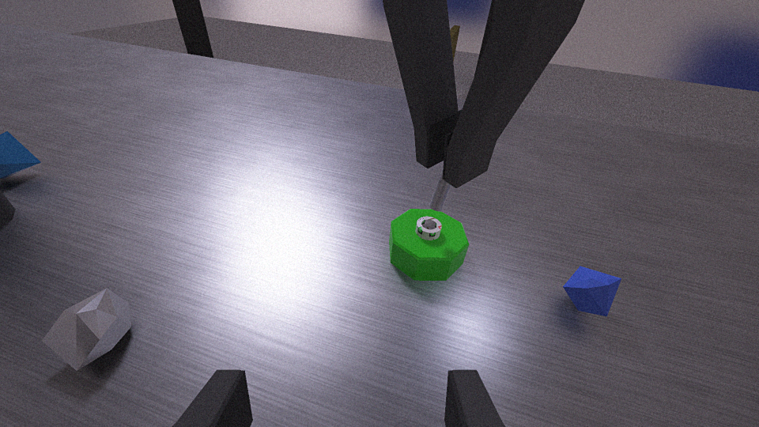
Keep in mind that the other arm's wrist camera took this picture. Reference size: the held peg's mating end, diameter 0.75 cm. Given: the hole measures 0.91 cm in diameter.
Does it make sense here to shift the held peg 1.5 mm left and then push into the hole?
Not yet. Swing the held peg's top 8 deg left and 19 deg closer to the camera, pivoting on its leading end. Then make that move, and slide it straight in.
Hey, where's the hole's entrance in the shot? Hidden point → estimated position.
(429, 224)
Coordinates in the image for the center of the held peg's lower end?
(435, 208)
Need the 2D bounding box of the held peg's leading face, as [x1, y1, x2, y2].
[428, 205, 441, 211]
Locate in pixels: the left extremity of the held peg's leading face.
(428, 206)
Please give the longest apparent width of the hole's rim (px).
16
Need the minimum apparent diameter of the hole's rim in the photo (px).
10
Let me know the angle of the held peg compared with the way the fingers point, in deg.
30
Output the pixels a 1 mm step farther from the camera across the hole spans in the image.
1.1
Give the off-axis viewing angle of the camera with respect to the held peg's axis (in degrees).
73
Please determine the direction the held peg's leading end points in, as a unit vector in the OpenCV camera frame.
[-0.28, 0.89, 0.35]
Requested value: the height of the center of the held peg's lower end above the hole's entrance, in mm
12.3
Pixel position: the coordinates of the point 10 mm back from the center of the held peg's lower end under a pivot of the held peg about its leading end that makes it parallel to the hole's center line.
(438, 193)
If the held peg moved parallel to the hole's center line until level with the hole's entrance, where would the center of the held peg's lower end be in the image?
(431, 225)
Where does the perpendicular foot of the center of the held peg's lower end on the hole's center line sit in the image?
(432, 207)
